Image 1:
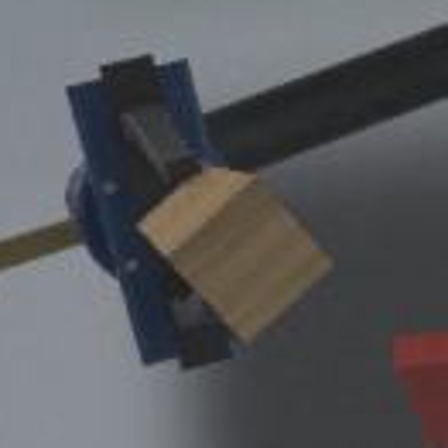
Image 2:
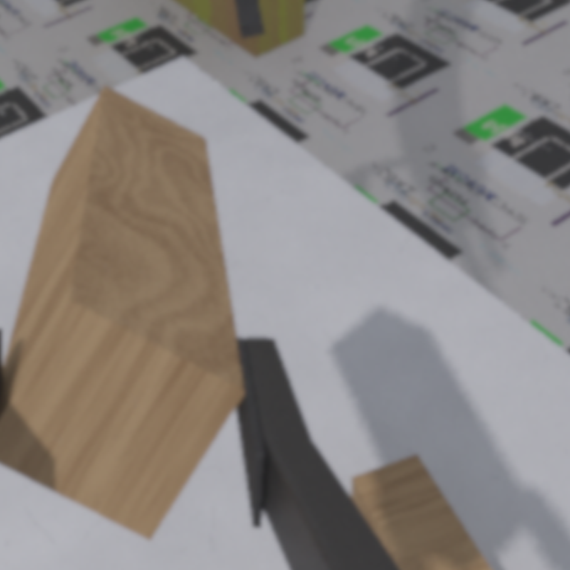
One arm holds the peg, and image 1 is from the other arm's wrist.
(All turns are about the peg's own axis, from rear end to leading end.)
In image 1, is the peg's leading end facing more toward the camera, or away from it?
toward
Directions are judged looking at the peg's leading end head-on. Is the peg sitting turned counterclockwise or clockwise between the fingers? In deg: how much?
27° counterclockwise
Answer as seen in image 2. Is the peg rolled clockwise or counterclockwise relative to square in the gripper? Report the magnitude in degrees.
27° clockwise
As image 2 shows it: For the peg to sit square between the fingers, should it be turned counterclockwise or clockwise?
counterclockwise
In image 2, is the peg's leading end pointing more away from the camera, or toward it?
away
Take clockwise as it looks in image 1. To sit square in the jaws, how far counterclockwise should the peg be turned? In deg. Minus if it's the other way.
-27
